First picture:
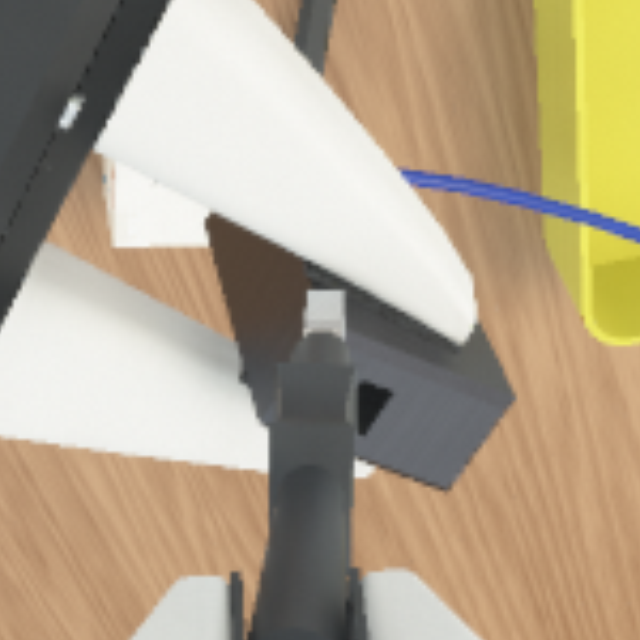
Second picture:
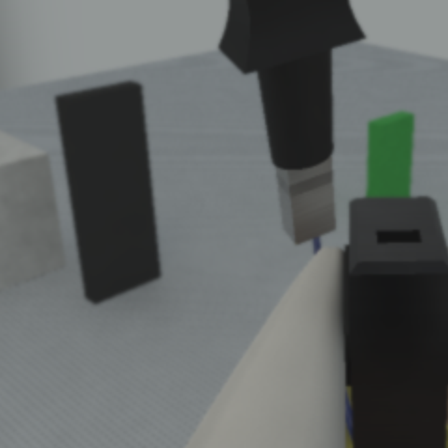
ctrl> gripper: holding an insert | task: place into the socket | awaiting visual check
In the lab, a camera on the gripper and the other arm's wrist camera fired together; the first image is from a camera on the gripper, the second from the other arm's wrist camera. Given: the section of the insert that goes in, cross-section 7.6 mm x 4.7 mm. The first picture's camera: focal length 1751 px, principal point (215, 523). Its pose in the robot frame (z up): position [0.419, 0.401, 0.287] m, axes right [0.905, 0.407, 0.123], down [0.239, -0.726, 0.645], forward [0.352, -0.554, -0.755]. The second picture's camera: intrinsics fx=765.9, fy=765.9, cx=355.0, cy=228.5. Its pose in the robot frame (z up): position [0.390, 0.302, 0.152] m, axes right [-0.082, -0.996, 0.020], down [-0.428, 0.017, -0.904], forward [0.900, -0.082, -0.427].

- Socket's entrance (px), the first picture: (363, 408)
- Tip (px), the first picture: (325, 316)
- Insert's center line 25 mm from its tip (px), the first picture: (318, 400)
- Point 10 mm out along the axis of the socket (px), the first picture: (377, 448)
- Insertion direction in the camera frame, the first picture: [-0.14, -0.62, 0.77]
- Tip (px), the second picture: (309, 230)
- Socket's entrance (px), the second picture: (398, 236)
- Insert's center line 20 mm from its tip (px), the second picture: (300, 129)
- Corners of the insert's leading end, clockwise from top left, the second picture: (283, 230), (323, 215), (336, 230), (295, 246)
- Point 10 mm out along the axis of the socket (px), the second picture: (399, 188)
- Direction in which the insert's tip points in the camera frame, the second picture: [0.03, 0.76, 0.65]
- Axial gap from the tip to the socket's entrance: 10.3 mm
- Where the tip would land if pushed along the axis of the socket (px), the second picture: (312, 283)
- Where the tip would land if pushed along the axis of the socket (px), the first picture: (311, 276)

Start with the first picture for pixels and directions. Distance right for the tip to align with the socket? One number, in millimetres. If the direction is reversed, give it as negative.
+0.5

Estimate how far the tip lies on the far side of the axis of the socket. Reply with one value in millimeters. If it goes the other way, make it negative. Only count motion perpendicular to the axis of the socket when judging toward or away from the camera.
-24.3

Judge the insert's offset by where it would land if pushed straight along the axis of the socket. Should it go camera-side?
No.

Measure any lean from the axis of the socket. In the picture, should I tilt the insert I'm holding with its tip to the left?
Yes

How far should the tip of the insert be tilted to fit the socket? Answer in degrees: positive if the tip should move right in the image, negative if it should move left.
-10°

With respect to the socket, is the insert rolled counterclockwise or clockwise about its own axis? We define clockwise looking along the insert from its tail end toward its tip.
Counterclockwise

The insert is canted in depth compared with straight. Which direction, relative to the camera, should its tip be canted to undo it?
Toward the camera

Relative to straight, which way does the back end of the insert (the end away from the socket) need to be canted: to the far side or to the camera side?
Far side
